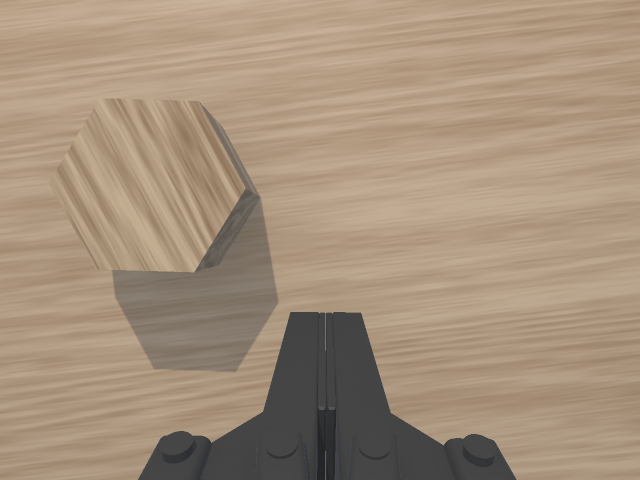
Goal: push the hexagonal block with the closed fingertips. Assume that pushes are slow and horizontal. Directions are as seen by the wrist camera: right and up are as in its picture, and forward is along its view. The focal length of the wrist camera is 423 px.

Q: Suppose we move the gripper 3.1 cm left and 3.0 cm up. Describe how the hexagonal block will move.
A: It slides along with almost no turn.

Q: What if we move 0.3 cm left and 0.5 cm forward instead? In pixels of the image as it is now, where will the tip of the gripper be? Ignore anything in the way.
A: [313, 343]
